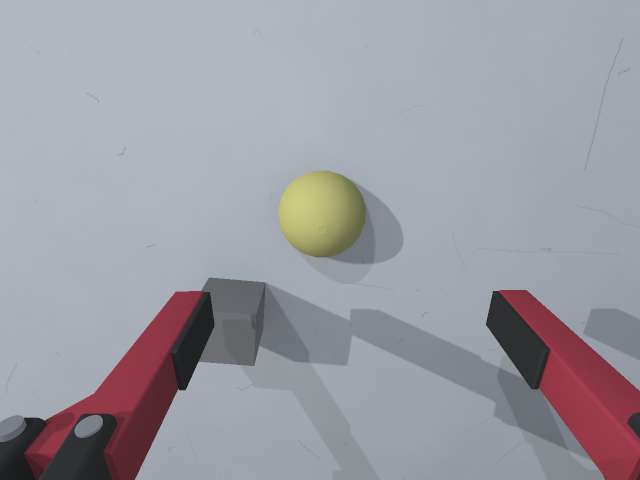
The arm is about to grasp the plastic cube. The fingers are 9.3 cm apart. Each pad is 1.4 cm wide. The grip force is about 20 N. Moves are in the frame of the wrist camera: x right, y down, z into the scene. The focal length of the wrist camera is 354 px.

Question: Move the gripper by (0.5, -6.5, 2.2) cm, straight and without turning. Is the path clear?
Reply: No.

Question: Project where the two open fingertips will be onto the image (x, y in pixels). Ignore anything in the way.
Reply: (242, 134) and (474, 133)

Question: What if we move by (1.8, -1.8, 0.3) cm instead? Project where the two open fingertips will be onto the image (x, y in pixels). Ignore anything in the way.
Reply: (267, 255) and (536, 254)

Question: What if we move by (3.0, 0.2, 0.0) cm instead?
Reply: (302, 313) and (578, 312)

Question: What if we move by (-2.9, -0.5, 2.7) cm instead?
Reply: (163, 284) and (387, 283)

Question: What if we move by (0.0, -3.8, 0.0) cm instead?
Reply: (212, 196) and (488, 195)
